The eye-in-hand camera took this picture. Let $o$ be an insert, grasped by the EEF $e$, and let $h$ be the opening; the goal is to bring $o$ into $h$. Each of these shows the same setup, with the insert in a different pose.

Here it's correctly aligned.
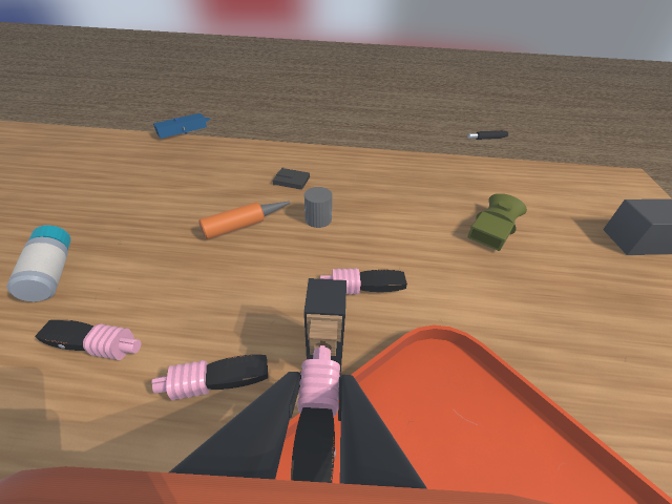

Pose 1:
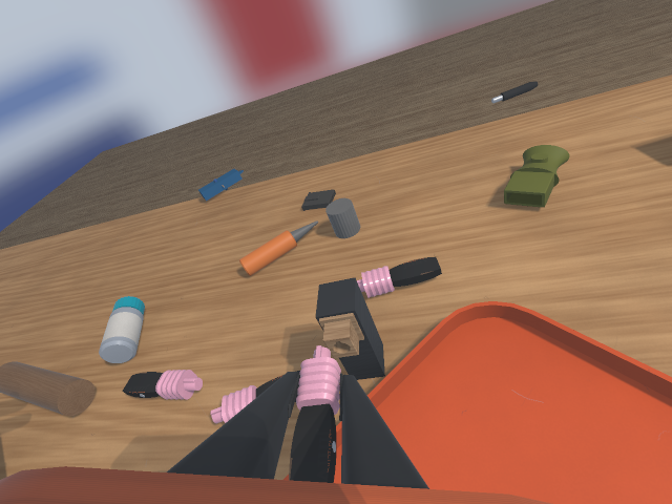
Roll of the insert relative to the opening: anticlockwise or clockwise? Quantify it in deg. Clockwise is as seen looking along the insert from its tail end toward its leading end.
clockwise, 1.6°

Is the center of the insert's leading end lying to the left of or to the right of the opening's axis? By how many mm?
left, 8.3 mm

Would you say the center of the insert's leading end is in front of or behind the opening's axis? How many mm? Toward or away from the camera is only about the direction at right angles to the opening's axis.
behind, 2.8 mm

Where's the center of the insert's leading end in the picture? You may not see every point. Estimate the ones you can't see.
(322, 352)

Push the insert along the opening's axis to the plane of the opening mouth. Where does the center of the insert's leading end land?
(322, 350)

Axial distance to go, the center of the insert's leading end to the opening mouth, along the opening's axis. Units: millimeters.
0.8 mm

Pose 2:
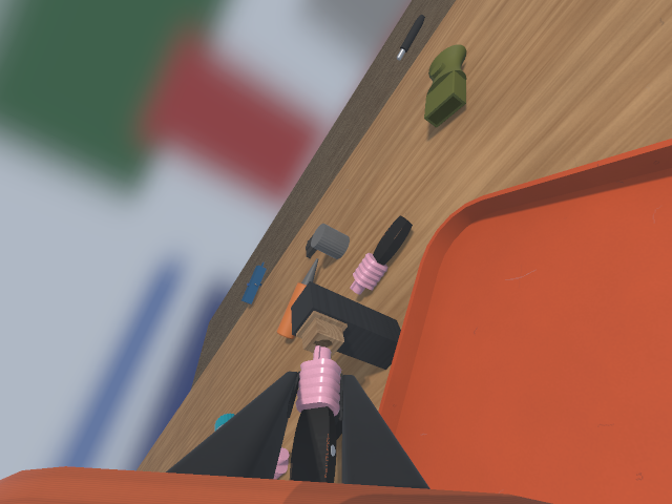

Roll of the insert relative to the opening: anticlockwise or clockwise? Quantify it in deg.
clockwise, 32.0°

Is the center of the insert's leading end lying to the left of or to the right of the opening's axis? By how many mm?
left, 1.0 mm

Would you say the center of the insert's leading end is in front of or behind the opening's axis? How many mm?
behind, 1.0 mm

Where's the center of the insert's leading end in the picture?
(322, 351)

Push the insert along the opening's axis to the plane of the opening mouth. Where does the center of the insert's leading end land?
(322, 347)

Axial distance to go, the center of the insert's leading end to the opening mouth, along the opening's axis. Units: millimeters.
2.0 mm

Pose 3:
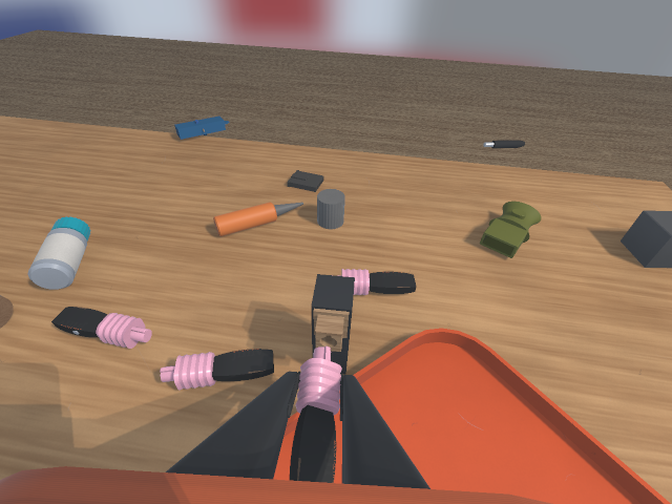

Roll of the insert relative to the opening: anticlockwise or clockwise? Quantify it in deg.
clockwise, 29.9°

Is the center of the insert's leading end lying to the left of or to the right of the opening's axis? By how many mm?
left, 2.1 mm

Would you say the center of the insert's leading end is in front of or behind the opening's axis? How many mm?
behind, 1.3 mm

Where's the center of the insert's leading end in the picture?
(322, 351)

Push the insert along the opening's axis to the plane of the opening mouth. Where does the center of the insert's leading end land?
(323, 343)

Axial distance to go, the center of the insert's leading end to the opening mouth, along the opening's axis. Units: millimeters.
4.2 mm

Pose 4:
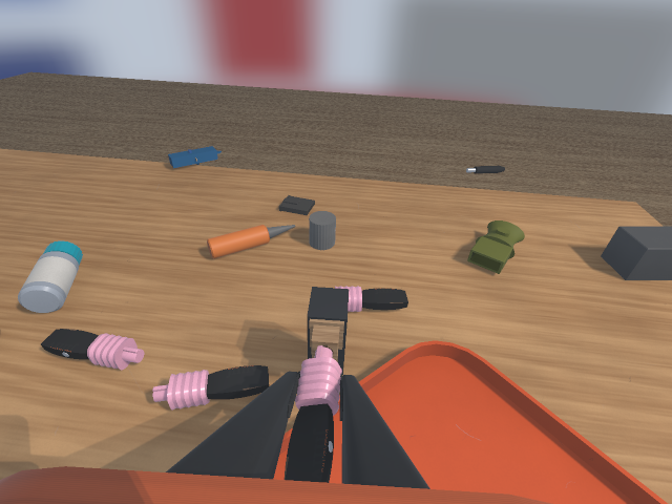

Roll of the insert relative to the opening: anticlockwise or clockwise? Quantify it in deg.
anticlockwise, 22.2°

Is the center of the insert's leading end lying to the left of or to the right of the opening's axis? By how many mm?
left, 0.3 mm

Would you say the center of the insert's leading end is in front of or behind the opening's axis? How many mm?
in front, 2.1 mm

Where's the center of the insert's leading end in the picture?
(324, 352)

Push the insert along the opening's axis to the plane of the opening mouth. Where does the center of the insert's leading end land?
(324, 349)

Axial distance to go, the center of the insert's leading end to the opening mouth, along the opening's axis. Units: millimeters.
1.6 mm

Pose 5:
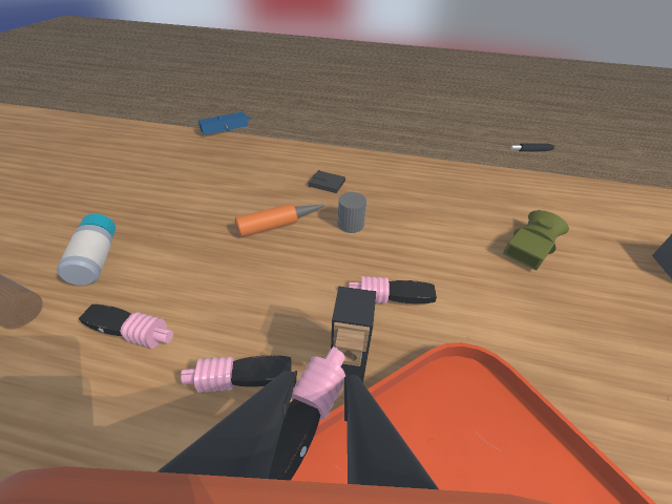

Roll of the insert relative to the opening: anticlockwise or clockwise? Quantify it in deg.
anticlockwise, 14.5°

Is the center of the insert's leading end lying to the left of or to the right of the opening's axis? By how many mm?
left, 4.8 mm

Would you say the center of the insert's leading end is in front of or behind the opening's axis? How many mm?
in front, 3.2 mm

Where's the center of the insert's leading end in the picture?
(337, 354)

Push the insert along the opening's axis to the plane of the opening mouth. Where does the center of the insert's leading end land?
(338, 351)

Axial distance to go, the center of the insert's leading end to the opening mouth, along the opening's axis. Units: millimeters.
1.3 mm

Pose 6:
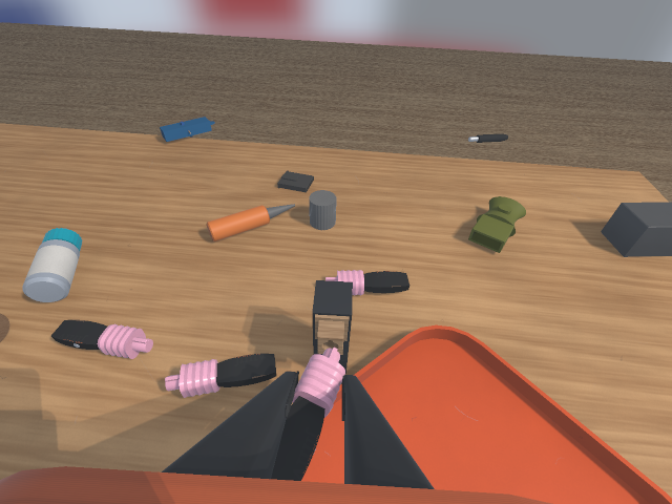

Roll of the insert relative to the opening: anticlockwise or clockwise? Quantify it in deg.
clockwise, 15.0°

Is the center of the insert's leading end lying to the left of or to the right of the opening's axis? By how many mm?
right, 1.2 mm

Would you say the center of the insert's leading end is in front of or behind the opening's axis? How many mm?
in front, 4.4 mm

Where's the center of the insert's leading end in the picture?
(332, 354)

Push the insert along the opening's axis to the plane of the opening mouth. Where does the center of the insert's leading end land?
(333, 341)

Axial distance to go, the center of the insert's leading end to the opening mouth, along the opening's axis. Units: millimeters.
6.4 mm

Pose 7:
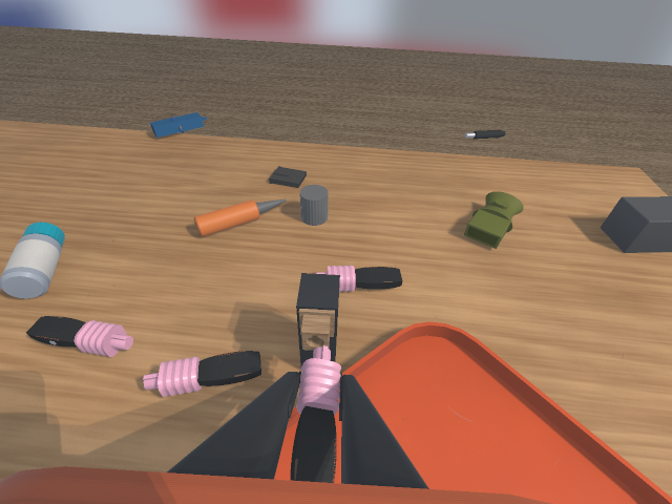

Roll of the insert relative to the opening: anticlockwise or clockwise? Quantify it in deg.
clockwise, 17.1°

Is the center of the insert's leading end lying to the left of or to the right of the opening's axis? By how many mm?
right, 3.5 mm

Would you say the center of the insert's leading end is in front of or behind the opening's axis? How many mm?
behind, 3.0 mm

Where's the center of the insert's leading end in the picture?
(322, 351)

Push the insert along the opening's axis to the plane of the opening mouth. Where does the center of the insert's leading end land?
(322, 346)

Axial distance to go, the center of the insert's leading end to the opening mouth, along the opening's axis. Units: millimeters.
2.4 mm
